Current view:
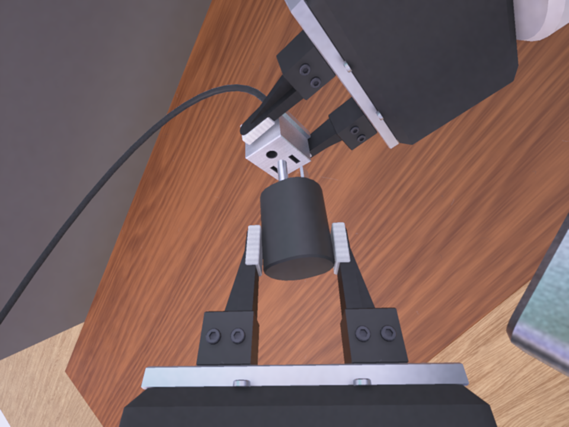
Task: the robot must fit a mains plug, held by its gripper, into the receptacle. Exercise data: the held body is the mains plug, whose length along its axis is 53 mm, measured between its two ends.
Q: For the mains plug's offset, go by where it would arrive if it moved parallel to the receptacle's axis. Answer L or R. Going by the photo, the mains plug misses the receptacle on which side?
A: R
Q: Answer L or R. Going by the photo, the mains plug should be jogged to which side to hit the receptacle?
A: L
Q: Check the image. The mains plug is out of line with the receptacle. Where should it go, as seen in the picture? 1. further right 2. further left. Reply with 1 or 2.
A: 2
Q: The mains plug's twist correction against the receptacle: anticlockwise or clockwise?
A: The twist correction is anticlockwise.
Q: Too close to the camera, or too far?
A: Too close.
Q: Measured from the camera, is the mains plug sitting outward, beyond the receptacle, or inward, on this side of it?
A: Inward
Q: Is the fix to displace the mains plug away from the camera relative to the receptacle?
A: Yes
